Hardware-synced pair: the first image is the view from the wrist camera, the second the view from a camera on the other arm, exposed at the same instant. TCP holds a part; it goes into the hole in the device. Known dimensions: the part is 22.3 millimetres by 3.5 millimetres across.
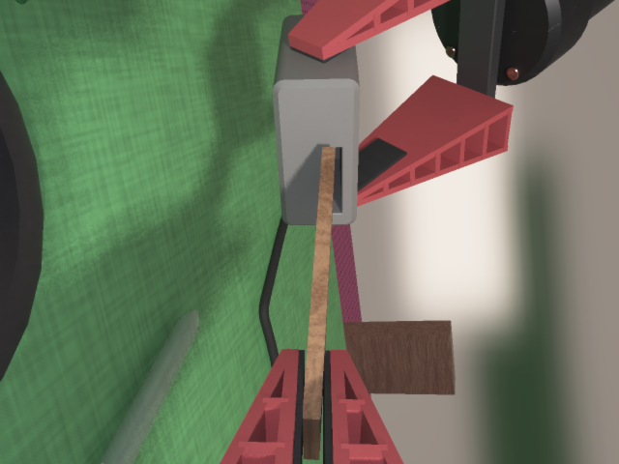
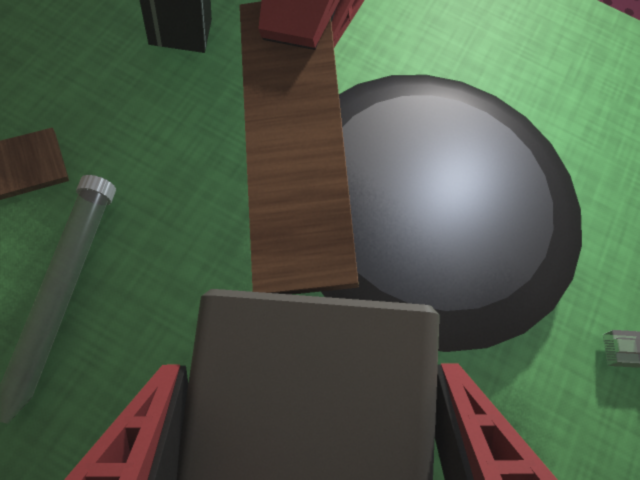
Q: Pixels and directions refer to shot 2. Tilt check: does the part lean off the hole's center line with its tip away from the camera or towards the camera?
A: towards
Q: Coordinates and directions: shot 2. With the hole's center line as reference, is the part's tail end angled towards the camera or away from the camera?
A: away
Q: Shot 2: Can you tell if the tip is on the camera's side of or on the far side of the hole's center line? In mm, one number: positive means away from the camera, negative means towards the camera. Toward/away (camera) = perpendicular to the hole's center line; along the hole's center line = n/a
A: 1.3
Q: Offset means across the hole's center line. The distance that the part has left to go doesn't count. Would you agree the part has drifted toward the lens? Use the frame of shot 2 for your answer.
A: No
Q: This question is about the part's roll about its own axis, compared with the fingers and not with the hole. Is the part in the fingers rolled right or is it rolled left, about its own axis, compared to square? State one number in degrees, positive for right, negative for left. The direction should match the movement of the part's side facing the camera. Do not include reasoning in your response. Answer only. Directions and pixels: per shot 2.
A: 0
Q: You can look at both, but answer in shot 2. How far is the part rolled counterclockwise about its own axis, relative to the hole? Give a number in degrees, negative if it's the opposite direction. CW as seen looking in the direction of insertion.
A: -2
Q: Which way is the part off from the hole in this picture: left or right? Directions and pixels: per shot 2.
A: right
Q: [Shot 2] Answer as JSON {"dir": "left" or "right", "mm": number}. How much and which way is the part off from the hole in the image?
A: {"dir": "right", "mm": 3.9}
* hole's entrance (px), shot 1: (334, 182)
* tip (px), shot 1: (327, 176)
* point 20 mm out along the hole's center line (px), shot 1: (335, 226)
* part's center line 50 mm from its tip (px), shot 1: (318, 331)
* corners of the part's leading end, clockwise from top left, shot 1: (322, 146), (335, 146), (333, 203), (321, 202)
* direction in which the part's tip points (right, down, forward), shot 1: [0.06, -0.77, 0.64]
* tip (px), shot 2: (306, 291)
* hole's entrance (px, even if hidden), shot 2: (286, 298)
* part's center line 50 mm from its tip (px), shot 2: (290, 87)
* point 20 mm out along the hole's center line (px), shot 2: (296, 207)
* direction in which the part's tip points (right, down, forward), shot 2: [0.08, 0.94, -0.32]
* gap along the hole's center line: 2.1 mm
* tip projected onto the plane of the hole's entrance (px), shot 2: (305, 301)
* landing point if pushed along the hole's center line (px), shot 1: (327, 171)
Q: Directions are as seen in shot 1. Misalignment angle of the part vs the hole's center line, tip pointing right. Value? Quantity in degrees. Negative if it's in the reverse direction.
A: 3
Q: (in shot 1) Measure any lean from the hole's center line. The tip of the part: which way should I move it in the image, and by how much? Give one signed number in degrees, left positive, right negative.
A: 3°
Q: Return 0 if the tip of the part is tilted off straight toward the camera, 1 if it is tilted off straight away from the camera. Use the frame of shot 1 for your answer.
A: 0
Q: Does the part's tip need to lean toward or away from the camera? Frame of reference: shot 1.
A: It needs to lean away from the camera.
